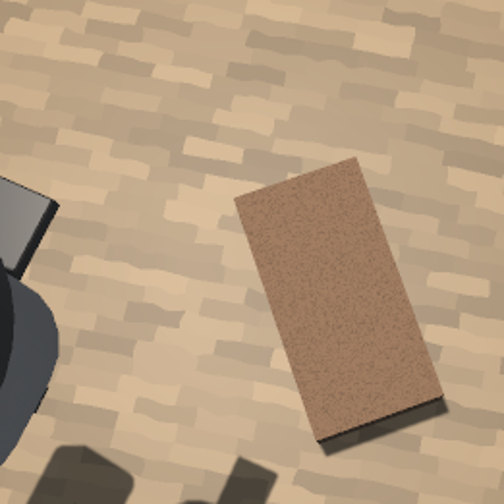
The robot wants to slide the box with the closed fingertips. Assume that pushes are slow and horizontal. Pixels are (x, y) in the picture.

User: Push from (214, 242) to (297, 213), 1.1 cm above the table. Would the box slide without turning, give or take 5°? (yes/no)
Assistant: no
